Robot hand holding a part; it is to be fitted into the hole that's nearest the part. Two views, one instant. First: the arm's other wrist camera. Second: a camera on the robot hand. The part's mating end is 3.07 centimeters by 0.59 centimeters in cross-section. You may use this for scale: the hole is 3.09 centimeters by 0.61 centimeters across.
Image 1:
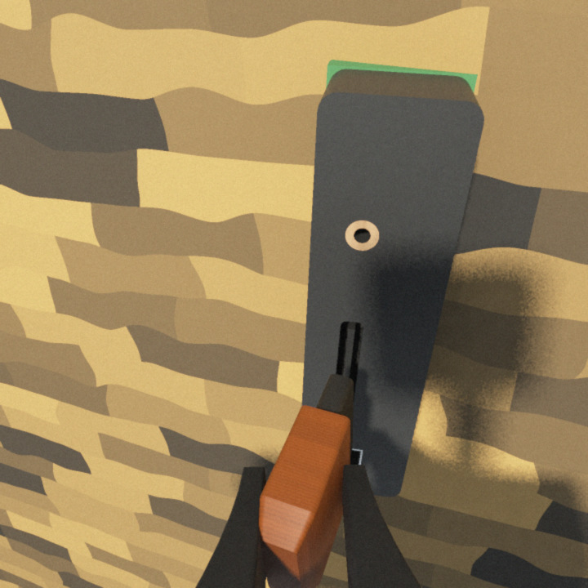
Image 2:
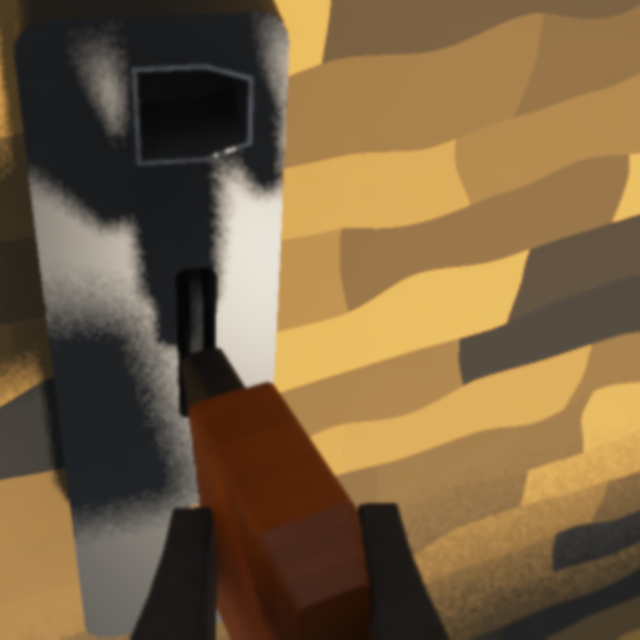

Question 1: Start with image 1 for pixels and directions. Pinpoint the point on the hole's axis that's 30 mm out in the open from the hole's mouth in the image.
(338, 450)
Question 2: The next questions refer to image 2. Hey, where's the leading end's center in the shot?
(211, 439)
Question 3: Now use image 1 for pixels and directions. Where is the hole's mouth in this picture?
(347, 365)
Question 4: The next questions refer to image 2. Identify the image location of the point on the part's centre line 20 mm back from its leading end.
(265, 539)
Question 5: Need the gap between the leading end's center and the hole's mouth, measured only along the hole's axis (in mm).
18.7
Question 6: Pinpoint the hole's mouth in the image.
(197, 346)
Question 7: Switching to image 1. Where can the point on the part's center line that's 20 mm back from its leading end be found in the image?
(315, 483)
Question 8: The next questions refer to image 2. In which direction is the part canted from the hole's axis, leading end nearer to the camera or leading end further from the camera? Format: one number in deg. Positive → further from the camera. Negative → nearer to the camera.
7
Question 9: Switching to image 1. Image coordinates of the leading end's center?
(342, 414)
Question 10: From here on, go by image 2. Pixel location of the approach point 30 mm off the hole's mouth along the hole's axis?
(222, 505)
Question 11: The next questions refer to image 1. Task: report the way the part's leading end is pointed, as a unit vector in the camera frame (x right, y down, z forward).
[0.36, -0.63, 0.69]
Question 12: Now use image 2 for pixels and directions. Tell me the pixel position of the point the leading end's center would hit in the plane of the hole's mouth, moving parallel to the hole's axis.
(197, 346)
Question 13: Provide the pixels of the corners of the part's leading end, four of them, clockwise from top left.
(180, 354), (222, 342), (240, 514), (201, 527)
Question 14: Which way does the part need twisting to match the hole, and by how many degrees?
Clockwise, 3°
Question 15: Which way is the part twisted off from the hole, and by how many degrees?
Counterclockwise, 3°
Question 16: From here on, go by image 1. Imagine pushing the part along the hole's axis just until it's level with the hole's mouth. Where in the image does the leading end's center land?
(347, 365)
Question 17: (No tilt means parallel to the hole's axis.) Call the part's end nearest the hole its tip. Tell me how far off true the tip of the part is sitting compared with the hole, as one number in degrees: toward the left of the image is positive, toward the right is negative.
-12°
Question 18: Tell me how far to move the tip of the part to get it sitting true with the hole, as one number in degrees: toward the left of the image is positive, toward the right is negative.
12°
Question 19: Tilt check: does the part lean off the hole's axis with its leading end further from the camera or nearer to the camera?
nearer
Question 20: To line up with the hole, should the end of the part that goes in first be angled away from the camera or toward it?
away
